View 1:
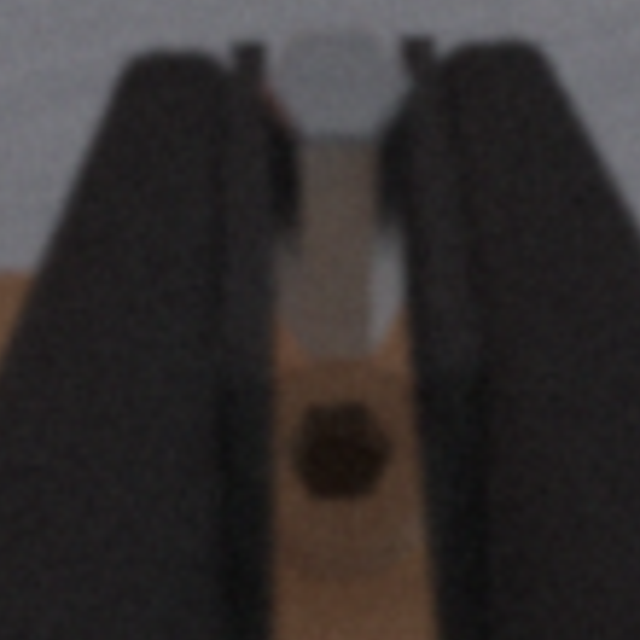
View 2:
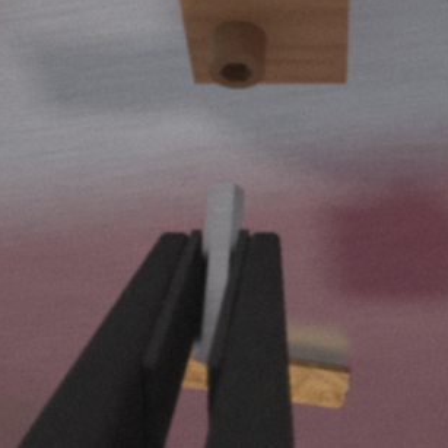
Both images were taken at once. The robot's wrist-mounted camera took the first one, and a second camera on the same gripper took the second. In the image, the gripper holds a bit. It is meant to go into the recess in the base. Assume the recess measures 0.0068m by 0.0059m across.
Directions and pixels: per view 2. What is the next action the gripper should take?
It's lined up and straight, so slide it straight in.
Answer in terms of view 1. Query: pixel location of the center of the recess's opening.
(339, 450)
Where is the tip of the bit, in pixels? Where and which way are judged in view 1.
(338, 308)
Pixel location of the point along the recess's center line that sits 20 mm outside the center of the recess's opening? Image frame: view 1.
(338, 347)
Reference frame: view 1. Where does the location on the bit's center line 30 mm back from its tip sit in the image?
(336, 89)
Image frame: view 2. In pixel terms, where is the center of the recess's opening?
(236, 72)
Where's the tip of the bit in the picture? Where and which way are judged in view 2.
(226, 188)
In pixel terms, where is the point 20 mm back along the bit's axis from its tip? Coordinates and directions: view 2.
(218, 294)
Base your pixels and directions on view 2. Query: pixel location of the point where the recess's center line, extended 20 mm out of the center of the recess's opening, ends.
(229, 157)
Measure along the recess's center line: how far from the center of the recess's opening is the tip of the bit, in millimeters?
26.6 mm
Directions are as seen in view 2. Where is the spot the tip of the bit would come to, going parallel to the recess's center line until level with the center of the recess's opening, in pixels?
(236, 72)
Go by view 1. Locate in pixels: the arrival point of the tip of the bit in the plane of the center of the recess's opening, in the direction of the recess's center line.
(339, 451)
